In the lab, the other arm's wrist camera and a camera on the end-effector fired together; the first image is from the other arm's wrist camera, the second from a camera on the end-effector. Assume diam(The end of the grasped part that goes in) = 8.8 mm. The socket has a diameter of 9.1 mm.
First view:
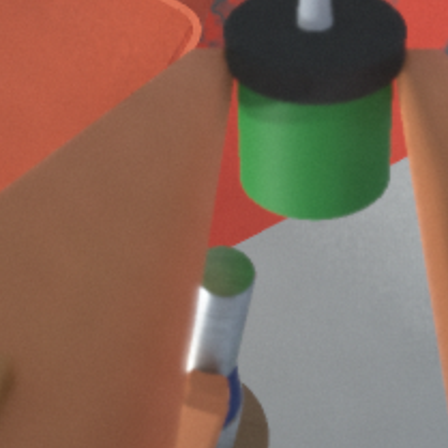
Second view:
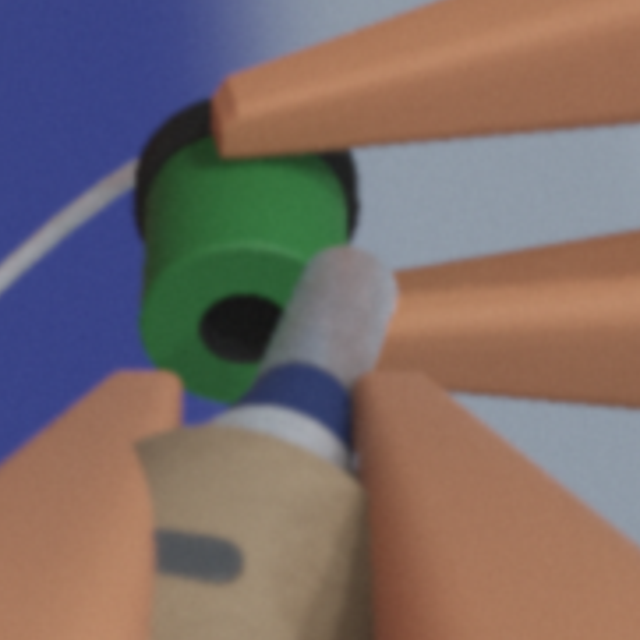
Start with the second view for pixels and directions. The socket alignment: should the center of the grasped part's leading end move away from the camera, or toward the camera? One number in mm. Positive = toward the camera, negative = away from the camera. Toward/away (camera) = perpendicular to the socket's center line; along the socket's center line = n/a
-12.1

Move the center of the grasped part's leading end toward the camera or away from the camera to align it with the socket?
away

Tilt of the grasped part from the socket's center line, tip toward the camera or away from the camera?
away
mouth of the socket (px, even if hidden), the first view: (315, 175)
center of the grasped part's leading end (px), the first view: (223, 271)
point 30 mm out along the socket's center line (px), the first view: (315, 339)
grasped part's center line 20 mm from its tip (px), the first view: (207, 353)
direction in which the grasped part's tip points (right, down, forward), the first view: [0.17, -0.73, -0.67]
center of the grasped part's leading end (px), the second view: (349, 288)
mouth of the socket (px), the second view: (245, 329)
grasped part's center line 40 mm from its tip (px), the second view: (244, 551)
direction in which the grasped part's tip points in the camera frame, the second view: [0.22, -0.48, 0.85]
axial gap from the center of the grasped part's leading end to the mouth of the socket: 8.9 mm
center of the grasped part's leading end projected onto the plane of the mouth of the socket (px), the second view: (345, 227)
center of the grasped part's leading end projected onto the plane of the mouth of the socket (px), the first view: (221, 218)
